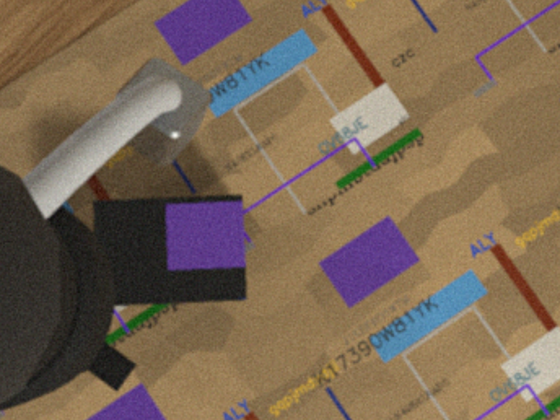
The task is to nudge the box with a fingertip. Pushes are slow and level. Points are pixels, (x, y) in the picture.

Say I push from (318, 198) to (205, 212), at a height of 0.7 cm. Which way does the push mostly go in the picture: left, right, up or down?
left

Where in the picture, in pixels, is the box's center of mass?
(172, 252)

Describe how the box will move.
It slides, and turns counterclockwise by about 20° (seen from above).
